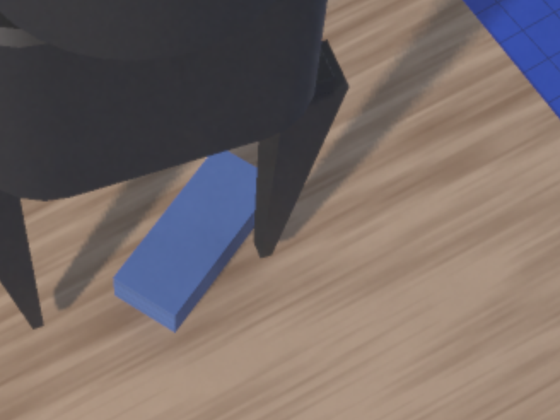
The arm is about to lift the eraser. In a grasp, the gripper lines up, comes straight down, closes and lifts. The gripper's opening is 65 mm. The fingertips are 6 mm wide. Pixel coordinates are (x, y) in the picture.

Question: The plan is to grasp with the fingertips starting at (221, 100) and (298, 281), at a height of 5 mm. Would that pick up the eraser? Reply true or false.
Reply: false
